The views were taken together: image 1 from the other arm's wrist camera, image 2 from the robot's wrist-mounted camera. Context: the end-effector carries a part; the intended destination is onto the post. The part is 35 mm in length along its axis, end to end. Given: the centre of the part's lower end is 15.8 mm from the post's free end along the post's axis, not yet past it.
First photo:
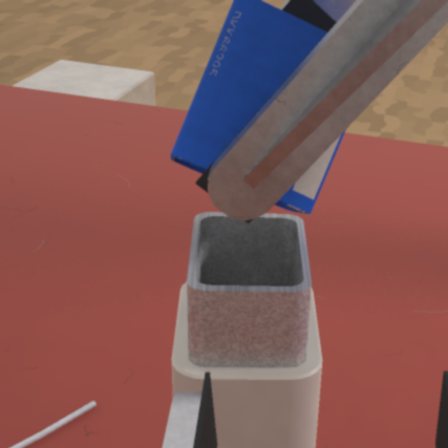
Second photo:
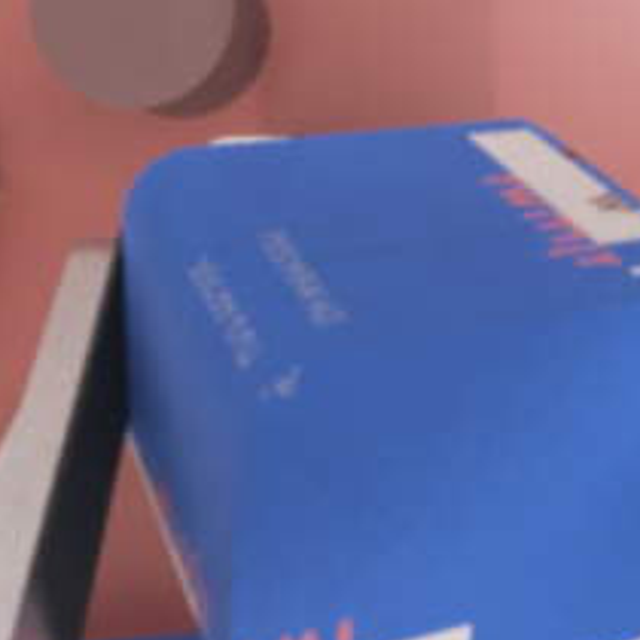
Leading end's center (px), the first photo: (235, 185)
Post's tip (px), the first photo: (249, 248)
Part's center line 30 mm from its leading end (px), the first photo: (287, 61)
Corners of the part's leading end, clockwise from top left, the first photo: (169, 154), (314, 217), (286, 210), (169, 160)
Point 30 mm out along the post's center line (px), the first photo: (252, 126)
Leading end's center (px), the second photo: (348, 284)
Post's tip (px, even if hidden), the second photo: (354, 299)
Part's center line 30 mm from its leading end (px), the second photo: (494, 471)
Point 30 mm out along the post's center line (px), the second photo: (338, 345)
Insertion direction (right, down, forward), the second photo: [-0.01, 0.04, 1.00]
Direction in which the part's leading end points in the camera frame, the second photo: [-0.41, -0.34, 0.85]
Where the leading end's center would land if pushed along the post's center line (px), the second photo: (355, 266)
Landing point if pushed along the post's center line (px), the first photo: (234, 248)

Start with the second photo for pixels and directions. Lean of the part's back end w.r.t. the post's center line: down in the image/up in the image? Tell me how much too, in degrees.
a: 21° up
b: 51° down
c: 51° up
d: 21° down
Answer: d

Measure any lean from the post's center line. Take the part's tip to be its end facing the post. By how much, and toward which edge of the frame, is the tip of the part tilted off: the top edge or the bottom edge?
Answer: 21° toward the top edge

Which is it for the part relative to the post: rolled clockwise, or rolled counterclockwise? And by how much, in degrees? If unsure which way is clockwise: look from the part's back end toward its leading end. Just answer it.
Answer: 0°

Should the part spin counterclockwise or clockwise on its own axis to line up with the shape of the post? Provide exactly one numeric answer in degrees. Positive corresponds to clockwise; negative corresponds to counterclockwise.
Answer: 0

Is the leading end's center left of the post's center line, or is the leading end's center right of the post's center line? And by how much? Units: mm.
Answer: 0 mm

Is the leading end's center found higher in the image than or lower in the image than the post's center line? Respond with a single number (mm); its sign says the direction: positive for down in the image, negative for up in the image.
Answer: -3

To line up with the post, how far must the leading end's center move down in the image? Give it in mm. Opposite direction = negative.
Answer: 3

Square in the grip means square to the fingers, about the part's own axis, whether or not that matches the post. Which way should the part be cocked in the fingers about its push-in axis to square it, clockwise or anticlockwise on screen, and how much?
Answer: anticlockwise, 5°
